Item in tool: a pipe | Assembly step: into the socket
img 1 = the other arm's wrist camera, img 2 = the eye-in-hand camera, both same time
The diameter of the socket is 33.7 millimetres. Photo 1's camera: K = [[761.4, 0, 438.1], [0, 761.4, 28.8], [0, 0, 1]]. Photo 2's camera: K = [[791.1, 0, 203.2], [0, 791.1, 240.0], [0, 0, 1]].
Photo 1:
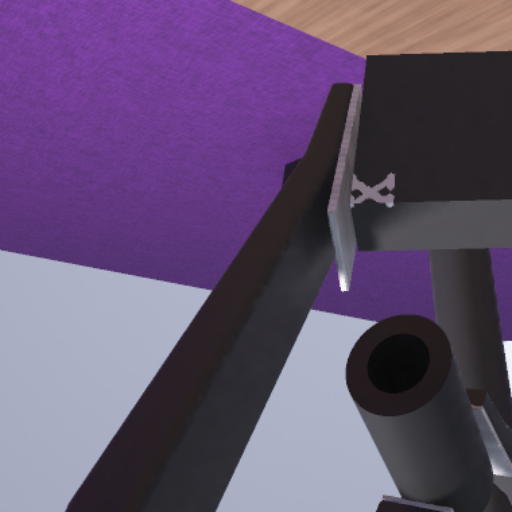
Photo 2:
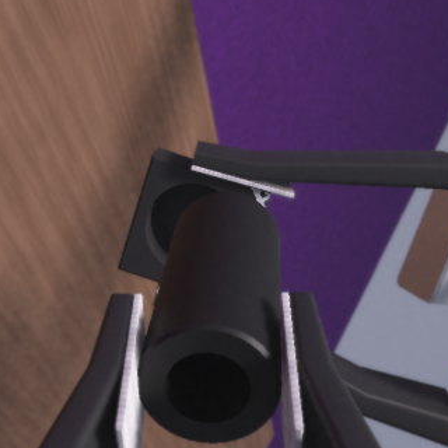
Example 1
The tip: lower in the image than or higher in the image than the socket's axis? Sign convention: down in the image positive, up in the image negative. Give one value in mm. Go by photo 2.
-13.9

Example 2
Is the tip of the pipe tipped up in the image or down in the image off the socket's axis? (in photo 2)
Up

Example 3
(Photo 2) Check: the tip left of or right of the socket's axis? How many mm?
Right, 16.2 mm

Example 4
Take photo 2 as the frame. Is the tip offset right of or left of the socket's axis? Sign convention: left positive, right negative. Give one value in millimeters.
-16.2

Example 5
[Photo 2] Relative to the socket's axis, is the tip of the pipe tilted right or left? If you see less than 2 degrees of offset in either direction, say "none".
none

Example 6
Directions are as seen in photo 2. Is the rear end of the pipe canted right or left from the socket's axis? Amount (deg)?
Right, 0.6 degrees
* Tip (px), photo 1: (398, 362)
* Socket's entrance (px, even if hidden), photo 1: (460, 168)
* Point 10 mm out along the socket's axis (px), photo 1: (461, 197)
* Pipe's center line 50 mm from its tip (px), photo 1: (437, 456)
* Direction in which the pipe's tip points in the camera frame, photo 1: [-0.21, -0.81, -0.55]
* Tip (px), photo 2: (226, 240)
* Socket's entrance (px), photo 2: (192, 229)
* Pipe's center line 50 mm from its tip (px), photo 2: (213, 342)
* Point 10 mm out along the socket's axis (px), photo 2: (188, 237)
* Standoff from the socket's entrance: 62.9 mm
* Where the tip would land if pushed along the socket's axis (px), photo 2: (238, 192)
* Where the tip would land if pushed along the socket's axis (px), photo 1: (376, 211)
